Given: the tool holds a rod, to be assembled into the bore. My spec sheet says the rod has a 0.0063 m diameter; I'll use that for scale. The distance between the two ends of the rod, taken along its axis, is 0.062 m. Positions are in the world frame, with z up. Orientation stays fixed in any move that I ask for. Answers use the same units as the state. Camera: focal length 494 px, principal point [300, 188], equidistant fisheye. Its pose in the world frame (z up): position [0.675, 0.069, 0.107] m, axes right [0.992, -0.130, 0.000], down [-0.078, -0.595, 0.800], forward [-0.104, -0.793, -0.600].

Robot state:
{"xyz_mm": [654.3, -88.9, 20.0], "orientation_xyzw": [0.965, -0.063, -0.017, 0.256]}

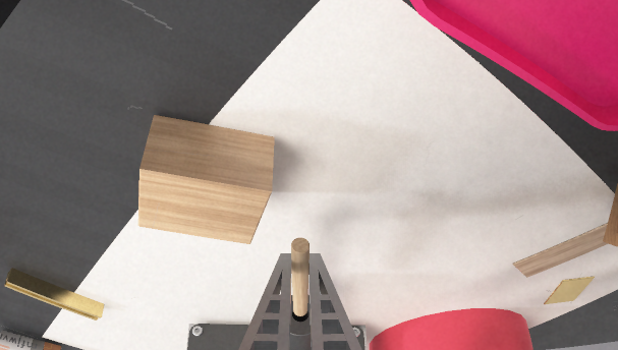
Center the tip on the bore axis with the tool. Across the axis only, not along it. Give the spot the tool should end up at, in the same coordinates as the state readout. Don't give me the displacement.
[654.4, -88.9, 20.8]
